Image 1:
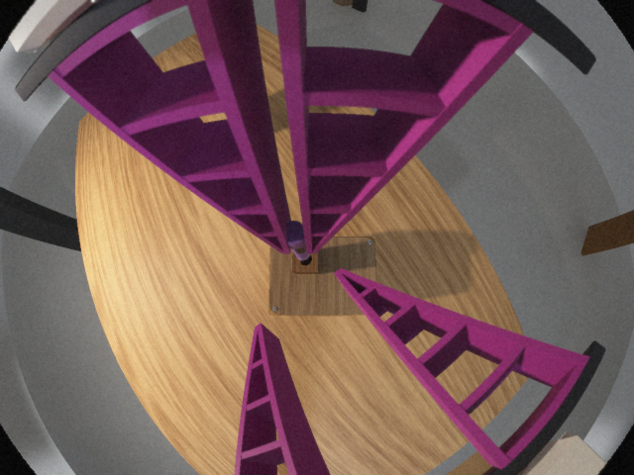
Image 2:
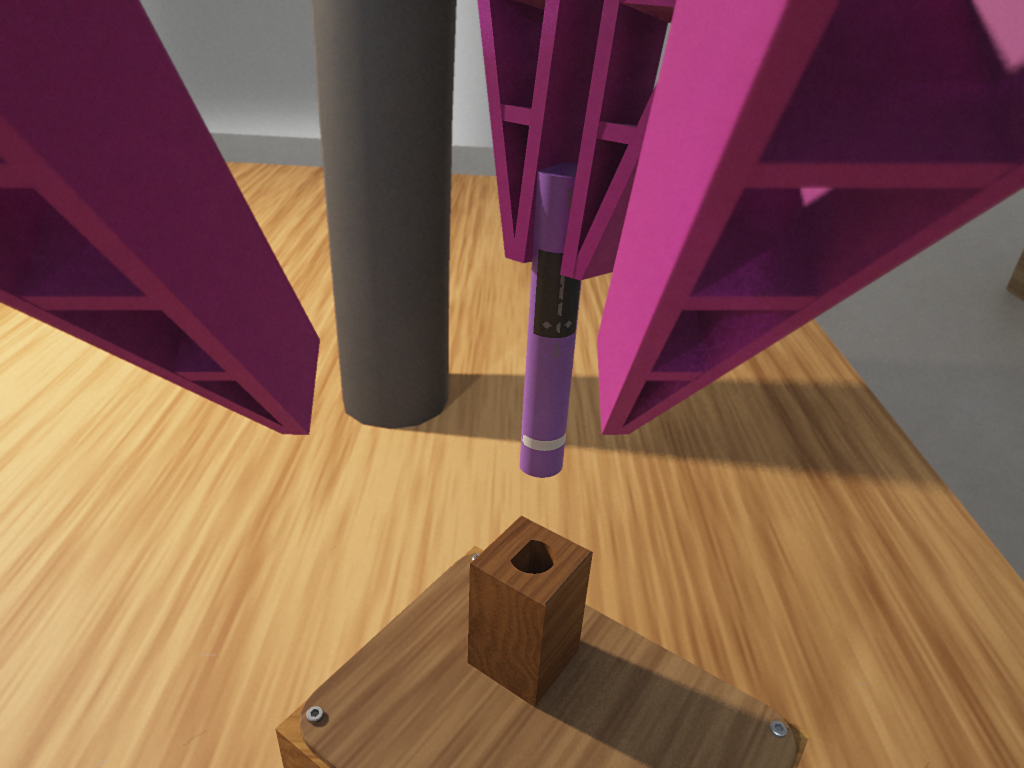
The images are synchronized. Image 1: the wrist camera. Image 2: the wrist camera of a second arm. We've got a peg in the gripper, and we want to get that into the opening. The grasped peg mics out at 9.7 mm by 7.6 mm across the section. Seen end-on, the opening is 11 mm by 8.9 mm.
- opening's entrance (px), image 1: (305,258)
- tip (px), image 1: (302,253)
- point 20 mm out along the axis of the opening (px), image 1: (303,255)
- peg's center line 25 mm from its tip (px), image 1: (300,247)
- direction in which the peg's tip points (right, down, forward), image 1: [0.00, 0.21, 0.98]
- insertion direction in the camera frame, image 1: [0.00, 0.21, 0.98]
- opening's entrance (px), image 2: (532,556)
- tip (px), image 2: (540,463)
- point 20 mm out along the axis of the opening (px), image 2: (538,490)
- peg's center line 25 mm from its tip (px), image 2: (548,363)
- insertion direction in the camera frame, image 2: [-0.05, 0.85, 0.52]
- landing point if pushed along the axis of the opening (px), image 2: (532,555)
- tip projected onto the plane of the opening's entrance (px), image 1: (304,258)
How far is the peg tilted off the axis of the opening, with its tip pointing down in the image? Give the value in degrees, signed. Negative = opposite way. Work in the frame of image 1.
0
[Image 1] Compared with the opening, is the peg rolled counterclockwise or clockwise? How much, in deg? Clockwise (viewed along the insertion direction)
0°
